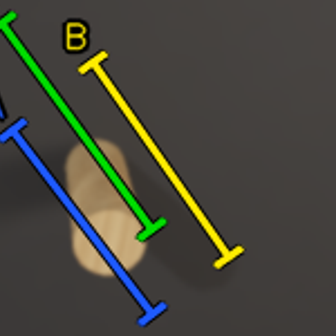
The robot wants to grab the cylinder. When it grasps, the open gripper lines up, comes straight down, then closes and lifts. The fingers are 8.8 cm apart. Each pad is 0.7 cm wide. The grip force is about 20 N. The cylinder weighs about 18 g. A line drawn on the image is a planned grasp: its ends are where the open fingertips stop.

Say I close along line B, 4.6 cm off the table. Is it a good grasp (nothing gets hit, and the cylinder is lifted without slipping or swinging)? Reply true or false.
false
